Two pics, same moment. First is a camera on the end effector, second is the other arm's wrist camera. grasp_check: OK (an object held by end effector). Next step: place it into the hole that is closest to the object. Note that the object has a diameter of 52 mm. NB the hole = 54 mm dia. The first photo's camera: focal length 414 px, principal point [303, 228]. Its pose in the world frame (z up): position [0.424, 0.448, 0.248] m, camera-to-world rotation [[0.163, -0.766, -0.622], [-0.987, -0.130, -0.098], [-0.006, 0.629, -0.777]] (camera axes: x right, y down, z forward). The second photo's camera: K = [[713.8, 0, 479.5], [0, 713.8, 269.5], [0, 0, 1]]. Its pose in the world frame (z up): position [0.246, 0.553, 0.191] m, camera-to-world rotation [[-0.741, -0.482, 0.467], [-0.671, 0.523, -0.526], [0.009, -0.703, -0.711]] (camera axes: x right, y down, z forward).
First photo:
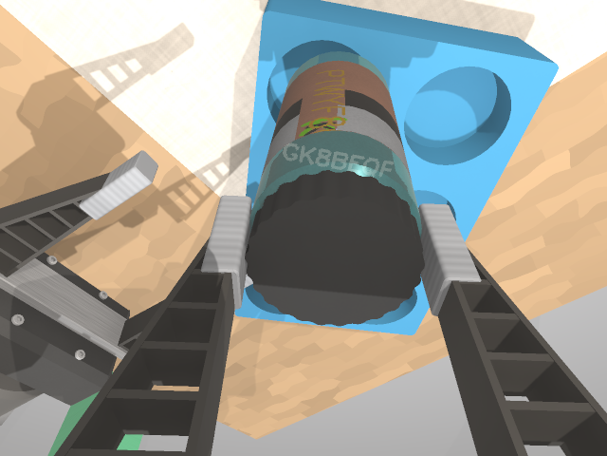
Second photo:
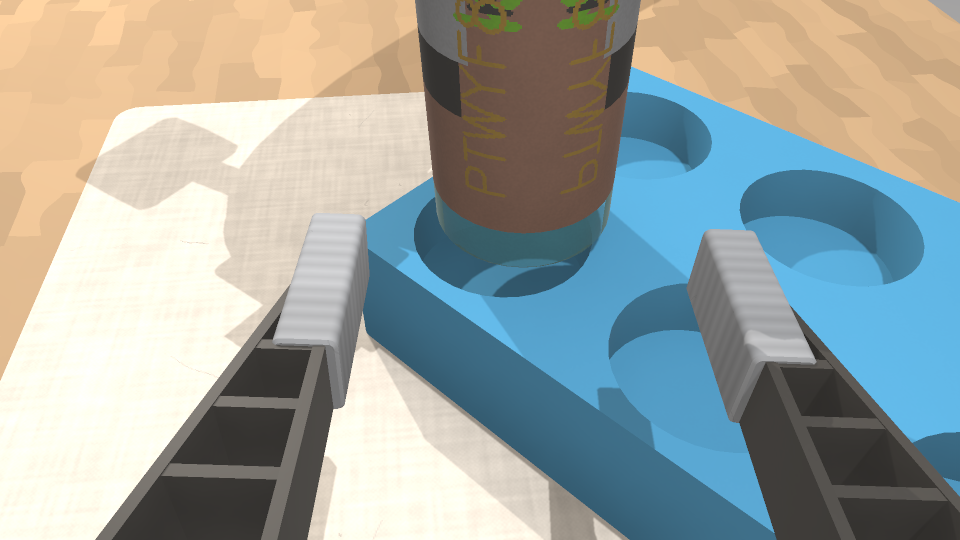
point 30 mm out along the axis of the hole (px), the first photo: [322, 123]
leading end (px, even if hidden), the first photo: [336, 105]

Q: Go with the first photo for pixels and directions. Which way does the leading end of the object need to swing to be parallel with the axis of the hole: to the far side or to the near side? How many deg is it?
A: near side, 1°
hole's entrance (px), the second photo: [502, 231]

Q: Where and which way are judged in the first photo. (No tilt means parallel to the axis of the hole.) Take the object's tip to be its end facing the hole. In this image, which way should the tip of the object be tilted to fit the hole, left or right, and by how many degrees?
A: Left, 4 degrees
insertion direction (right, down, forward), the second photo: [-0.01, 0.70, 0.71]
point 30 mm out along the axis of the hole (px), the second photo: [506, 150]
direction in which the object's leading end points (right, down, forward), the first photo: [0.07, -0.62, 0.78]
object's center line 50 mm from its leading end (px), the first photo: [335, 154]
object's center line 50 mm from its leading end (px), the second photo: [525, 63]
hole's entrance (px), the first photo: [320, 97]
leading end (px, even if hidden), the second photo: [522, 208]
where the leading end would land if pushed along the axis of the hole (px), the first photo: [336, 101]

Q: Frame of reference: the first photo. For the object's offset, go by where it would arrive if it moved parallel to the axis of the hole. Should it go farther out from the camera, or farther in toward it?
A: Farther in toward the camera, 3.1 mm.

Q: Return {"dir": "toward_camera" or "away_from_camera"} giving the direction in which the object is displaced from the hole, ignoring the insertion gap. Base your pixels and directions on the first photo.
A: {"dir": "away_from_camera"}
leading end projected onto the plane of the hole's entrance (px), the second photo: [521, 220]
